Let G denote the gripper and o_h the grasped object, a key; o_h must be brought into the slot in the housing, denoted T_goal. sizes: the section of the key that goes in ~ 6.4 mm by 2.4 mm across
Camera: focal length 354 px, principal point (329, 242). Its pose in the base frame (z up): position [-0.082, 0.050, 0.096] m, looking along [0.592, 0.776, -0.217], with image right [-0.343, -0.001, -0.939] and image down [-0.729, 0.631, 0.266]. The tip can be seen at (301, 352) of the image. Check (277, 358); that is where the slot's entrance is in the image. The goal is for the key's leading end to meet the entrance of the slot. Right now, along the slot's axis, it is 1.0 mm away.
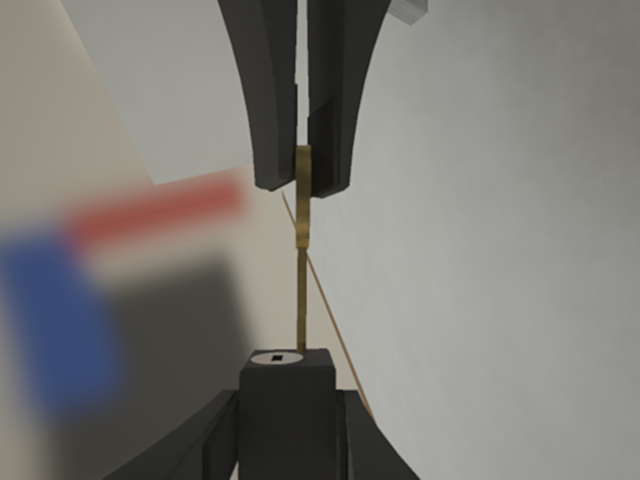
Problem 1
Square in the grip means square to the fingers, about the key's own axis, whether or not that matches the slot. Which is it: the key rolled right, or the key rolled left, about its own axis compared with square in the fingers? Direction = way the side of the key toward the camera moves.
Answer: left
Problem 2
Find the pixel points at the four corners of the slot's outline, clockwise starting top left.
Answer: (272, 355), (283, 355), (281, 361), (270, 361)
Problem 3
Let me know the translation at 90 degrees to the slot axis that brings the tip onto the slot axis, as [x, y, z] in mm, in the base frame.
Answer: [1.3, -0.9, 5.6]
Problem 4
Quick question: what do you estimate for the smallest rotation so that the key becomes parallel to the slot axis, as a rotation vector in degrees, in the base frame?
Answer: [-1, 0, -1]
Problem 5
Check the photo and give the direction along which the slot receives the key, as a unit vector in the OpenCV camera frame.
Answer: [0.01, 1.00, -0.10]
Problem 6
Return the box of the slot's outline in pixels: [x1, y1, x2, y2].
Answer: [270, 355, 283, 361]
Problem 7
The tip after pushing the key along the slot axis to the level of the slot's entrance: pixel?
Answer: (301, 356)
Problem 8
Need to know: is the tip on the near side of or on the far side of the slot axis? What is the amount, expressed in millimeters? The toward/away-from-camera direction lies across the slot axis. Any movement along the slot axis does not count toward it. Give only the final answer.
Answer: 1 mm to the far side
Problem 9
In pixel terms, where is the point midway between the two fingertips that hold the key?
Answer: (302, 189)
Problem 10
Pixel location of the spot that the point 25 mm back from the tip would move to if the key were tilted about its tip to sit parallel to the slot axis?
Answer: (301, 251)
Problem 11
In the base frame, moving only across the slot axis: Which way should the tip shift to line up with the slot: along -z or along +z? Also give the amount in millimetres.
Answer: 6 mm +z
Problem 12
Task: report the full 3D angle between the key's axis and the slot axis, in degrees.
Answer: 2
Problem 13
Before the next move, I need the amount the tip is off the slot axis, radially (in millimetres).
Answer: 6
